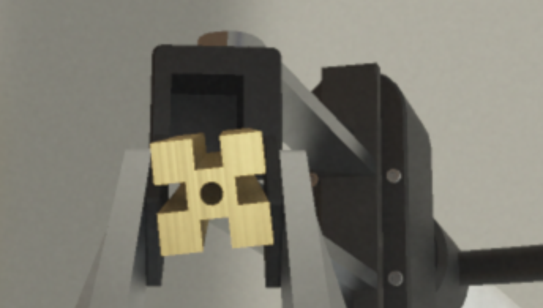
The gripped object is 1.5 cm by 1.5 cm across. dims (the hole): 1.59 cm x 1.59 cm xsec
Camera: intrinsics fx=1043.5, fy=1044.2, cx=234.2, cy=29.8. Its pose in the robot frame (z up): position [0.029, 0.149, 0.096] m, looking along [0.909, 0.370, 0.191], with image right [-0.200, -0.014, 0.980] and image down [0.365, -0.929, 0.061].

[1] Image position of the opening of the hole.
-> (207, 109)
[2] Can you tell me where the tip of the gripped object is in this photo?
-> (217, 167)
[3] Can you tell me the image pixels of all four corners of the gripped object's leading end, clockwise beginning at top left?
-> (178, 136), (249, 128), (256, 200), (185, 207)
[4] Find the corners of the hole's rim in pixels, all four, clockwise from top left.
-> (171, 73), (244, 74), (244, 147), (169, 145)
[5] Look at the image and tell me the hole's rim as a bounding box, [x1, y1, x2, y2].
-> [169, 73, 244, 147]
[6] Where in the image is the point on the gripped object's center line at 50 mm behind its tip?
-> (214, 181)
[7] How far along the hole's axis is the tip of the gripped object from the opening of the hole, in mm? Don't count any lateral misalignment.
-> Hard to tell when looking along the axis: about 1 to 24 mm. A look from the side would help.
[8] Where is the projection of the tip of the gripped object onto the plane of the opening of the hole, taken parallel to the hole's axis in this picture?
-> (216, 170)
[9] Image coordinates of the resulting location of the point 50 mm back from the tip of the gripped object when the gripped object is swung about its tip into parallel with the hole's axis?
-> (237, 119)
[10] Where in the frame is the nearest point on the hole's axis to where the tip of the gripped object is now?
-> (208, 106)
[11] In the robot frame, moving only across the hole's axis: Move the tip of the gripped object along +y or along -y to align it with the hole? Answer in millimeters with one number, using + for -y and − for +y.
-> -13.1
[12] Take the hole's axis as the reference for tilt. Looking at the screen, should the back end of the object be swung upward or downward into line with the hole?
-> upward
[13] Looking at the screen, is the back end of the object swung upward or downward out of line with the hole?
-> downward
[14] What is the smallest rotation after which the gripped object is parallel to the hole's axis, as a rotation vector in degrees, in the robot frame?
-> [1, 4, -11]
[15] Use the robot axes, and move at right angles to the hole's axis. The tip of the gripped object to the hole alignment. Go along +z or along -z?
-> -z
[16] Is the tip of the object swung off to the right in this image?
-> Yes.
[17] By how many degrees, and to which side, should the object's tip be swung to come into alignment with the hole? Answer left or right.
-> 4 degrees, left
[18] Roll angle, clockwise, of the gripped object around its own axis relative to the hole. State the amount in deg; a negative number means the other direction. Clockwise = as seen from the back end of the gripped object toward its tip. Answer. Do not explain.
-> -7
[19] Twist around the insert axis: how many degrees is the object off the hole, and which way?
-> 7°, counterclockwise
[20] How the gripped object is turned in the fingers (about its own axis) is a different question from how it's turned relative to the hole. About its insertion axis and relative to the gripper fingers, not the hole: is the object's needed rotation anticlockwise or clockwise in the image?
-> clockwise
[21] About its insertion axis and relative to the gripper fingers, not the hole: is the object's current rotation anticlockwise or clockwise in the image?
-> anticlockwise
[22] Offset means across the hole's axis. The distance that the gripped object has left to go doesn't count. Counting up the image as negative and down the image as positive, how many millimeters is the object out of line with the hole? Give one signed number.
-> +13.1 mm
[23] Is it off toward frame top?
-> No
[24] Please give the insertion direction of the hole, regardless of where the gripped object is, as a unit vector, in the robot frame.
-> [0.99, 0.09, 0.12]
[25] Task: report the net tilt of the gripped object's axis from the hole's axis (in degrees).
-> 12 deg
